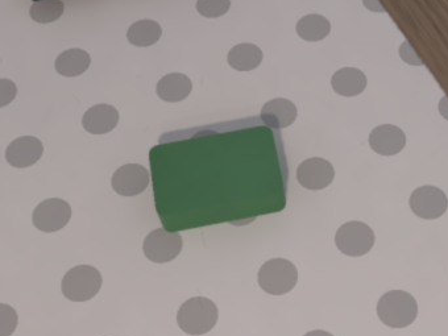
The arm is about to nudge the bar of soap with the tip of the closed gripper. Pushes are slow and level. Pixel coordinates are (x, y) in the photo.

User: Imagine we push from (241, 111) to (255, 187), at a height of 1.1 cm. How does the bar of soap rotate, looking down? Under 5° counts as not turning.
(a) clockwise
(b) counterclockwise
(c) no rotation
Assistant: a
